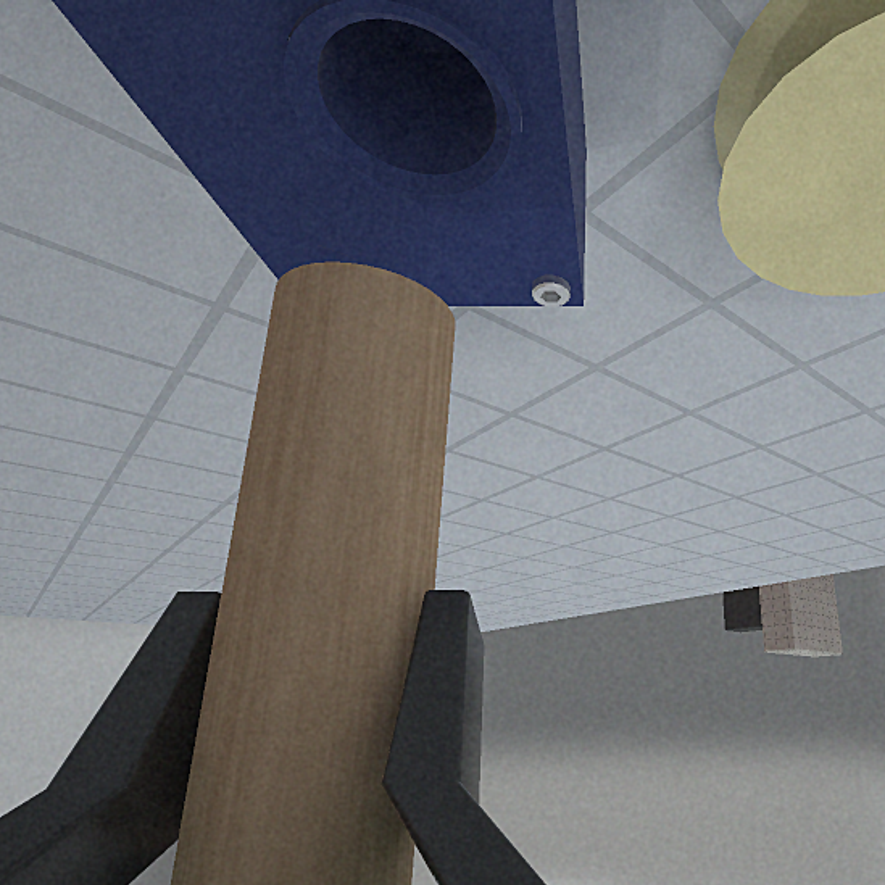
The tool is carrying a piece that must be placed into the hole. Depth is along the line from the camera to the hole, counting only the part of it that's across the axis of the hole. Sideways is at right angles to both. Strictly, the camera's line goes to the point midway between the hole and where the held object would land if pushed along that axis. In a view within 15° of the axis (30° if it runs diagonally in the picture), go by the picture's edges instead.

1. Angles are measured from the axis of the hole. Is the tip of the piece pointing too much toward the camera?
Yes
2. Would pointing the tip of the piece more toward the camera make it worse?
Yes
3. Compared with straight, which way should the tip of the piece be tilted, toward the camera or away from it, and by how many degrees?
Away from the camera, 3°
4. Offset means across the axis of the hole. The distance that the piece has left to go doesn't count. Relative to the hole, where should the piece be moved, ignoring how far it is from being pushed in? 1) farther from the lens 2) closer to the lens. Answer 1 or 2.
2
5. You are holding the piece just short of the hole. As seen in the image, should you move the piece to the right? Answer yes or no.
Yes
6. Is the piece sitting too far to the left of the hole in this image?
Yes
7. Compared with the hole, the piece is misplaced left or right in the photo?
Left
